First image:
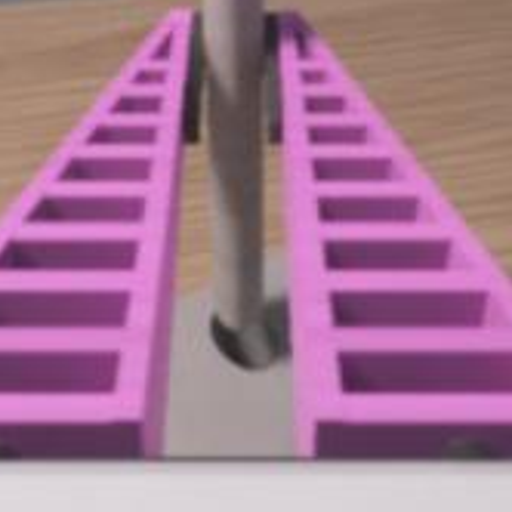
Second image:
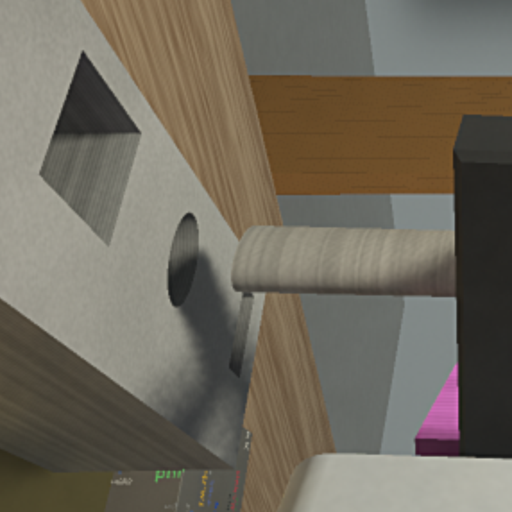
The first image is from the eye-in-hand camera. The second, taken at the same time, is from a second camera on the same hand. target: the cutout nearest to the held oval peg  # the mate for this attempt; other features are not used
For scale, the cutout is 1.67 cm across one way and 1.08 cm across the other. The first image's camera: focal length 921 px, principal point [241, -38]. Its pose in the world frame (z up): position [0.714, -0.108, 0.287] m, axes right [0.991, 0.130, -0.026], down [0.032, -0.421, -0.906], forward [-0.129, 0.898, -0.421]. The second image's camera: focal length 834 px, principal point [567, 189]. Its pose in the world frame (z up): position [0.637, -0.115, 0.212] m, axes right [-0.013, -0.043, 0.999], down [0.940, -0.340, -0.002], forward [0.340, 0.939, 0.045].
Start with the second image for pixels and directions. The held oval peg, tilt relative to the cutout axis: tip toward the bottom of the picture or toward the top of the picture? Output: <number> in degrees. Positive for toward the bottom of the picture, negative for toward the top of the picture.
-1.7
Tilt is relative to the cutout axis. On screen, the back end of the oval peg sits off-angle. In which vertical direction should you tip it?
Up
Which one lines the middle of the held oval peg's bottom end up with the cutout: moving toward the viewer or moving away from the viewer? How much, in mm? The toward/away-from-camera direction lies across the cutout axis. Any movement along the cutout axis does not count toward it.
1 mm away
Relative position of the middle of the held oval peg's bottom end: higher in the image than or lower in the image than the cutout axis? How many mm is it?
0 mm
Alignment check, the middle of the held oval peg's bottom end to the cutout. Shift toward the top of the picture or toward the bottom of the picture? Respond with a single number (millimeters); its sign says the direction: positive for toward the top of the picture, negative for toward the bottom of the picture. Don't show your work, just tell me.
0
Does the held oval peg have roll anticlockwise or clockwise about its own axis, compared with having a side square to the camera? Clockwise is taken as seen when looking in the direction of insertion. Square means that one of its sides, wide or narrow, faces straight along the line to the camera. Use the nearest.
anticlockwise
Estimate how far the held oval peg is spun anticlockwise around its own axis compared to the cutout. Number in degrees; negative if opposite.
-32.0
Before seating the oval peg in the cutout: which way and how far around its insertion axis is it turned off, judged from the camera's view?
clockwise 32.0°
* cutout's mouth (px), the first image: [243, 337]
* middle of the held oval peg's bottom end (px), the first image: [238, 296]
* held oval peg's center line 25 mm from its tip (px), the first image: [236, 185]
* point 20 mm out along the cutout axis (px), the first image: [241, 252]
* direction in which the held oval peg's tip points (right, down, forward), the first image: [0.01, 0.89, 0.45]
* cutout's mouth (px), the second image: [183, 259]
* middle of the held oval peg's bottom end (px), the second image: [247, 258]
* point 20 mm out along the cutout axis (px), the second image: [305, 258]
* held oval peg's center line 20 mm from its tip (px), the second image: [368, 260]
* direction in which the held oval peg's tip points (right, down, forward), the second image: [-1.00, -0.03, -0.02]
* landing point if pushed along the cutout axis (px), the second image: [181, 258]
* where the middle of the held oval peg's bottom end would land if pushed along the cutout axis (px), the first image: [240, 340]
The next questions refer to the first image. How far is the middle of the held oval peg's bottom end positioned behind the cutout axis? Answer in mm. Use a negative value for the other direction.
-1
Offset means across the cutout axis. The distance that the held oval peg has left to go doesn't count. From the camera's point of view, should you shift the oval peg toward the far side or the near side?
The far side
